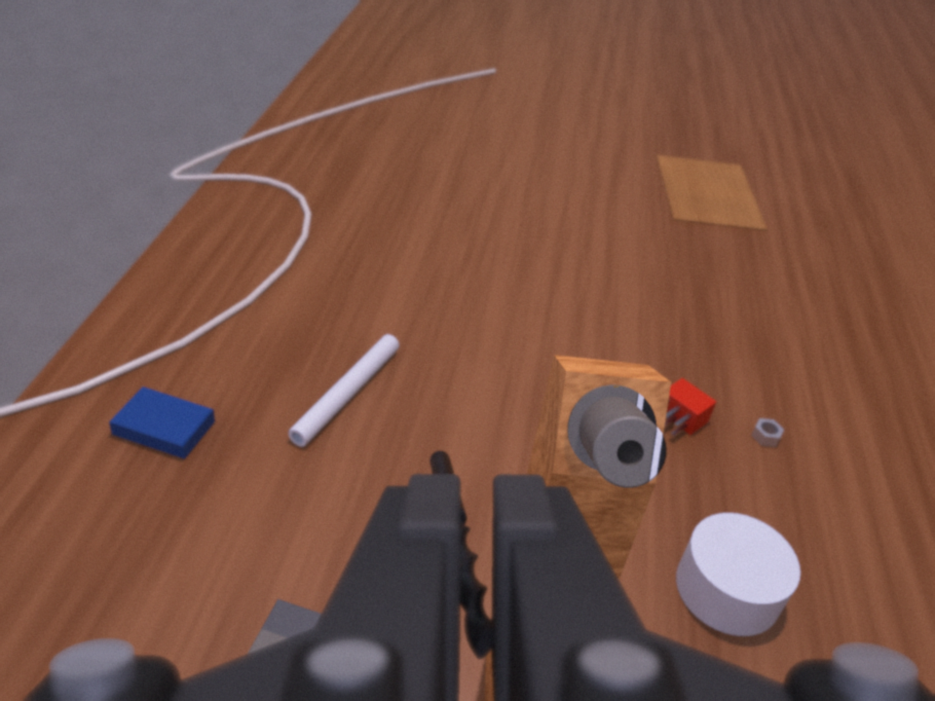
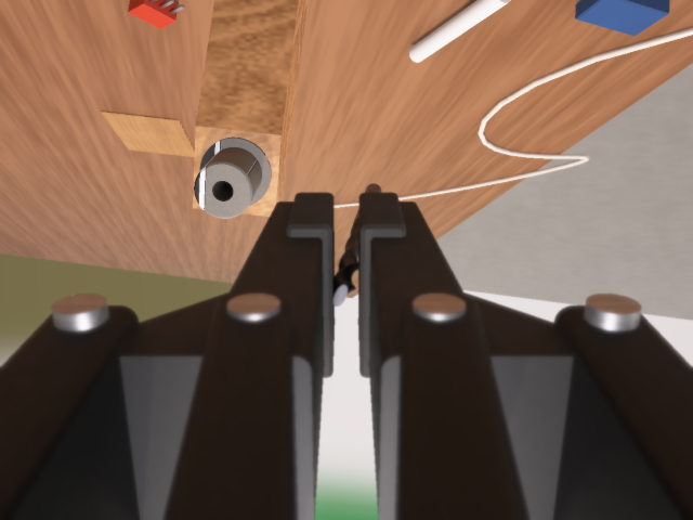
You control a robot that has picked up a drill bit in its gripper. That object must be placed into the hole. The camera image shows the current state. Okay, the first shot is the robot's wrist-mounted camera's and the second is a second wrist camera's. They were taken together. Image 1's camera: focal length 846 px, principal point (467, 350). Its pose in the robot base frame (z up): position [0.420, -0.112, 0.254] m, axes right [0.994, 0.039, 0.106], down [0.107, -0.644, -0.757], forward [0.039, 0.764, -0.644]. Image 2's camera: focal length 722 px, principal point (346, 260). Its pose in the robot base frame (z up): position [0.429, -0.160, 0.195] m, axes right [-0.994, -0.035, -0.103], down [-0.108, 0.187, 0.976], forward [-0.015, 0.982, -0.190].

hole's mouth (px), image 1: (630, 452)
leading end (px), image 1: (439, 459)
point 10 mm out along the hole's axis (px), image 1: (644, 471)
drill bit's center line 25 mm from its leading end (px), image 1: (454, 517)
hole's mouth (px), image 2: (222, 191)
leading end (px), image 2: (373, 191)
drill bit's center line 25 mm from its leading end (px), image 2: (362, 225)
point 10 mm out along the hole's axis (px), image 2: (213, 204)
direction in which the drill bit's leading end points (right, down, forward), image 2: [0.11, -0.33, 0.94]
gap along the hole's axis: 1.6 mm
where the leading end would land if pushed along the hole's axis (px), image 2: (373, 189)
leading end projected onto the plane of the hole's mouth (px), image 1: (439, 457)

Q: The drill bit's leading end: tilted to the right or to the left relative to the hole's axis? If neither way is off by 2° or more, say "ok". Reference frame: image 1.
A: left

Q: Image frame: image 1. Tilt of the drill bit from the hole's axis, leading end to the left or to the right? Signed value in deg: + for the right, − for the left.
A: -4

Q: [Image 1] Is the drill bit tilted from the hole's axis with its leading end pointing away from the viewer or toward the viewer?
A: toward

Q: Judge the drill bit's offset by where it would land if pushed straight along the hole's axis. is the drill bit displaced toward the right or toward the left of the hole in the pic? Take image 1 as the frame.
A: toward the left

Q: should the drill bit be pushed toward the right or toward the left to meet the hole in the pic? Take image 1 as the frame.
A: toward the right
